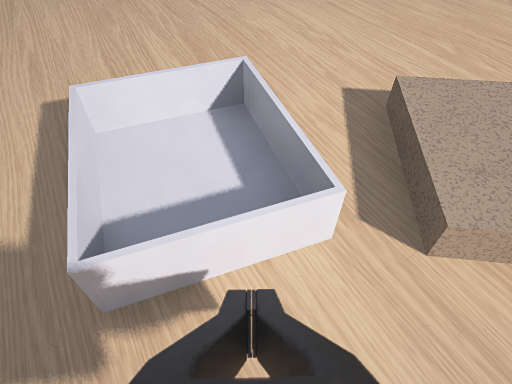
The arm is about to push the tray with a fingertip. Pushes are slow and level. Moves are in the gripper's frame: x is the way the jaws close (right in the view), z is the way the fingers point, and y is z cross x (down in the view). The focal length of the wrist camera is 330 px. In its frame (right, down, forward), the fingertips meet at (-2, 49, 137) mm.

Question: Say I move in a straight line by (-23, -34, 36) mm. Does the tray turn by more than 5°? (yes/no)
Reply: no

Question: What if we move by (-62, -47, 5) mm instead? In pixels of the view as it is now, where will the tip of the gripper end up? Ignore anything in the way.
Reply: (101, 199)

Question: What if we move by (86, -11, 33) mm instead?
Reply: (416, 258)

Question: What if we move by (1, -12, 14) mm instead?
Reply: (252, 272)

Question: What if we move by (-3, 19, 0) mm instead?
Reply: (245, 354)

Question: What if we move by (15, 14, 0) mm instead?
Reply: (288, 343)
